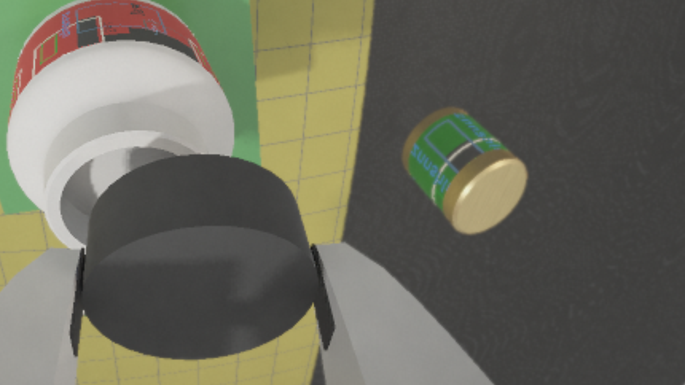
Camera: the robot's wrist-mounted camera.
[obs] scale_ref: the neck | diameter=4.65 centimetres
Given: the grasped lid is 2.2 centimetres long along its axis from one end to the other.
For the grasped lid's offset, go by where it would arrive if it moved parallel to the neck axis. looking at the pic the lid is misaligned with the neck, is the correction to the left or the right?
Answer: to the left
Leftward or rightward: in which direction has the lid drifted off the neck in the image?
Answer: Rightward
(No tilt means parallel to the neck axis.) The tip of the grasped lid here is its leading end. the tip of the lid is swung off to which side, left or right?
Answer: right
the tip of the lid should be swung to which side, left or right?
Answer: left
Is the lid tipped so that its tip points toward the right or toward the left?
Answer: Its tip points toward the right.
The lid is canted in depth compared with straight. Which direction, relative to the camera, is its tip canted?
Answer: Toward the camera
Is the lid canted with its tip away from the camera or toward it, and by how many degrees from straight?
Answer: Tip toward the camera, 3°
